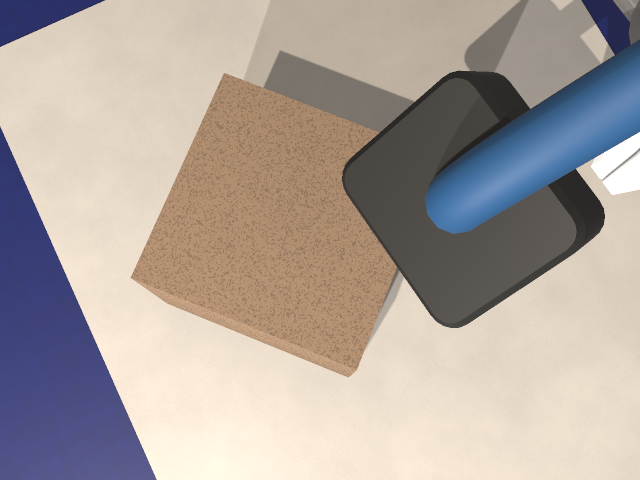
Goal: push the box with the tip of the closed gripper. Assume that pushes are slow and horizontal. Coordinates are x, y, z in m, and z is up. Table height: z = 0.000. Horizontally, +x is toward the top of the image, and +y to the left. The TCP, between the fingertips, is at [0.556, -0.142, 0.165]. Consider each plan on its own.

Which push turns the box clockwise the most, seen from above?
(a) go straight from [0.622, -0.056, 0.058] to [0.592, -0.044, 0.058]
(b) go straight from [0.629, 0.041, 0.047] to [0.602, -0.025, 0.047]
(b)

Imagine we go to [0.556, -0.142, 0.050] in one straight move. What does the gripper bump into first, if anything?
Nothing

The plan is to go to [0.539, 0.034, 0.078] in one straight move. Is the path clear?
No.

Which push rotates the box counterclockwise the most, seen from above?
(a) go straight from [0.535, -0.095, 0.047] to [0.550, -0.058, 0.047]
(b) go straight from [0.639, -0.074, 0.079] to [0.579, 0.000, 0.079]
(b)
